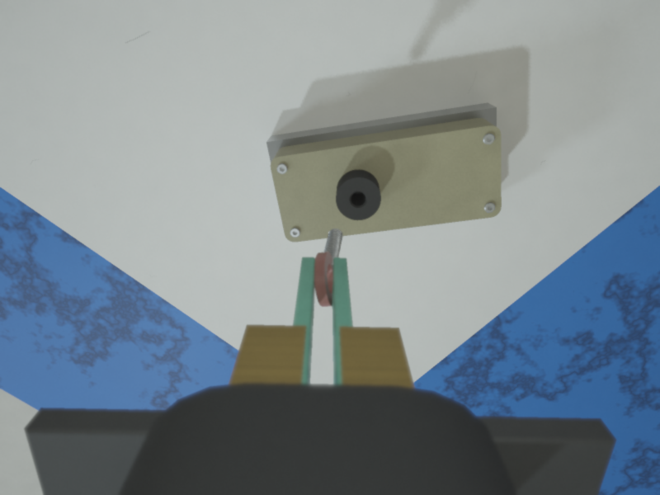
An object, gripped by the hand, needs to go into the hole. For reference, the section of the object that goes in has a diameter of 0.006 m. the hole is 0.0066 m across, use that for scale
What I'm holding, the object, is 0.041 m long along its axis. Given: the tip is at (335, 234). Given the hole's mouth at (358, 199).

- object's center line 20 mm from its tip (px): (329, 261)
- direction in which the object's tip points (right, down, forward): [0.13, -0.50, 0.86]
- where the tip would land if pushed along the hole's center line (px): (337, 212)
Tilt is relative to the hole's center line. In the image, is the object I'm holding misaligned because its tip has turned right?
Yes
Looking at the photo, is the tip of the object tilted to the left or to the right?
To the right.
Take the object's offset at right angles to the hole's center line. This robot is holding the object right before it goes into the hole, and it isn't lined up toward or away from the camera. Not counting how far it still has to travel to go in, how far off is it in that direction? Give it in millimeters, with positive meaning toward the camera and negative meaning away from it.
-6.2 mm
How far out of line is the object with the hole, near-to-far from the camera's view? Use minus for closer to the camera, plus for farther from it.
+6.2 mm
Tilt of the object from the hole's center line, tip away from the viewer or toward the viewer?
toward
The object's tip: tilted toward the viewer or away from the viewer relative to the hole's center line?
toward
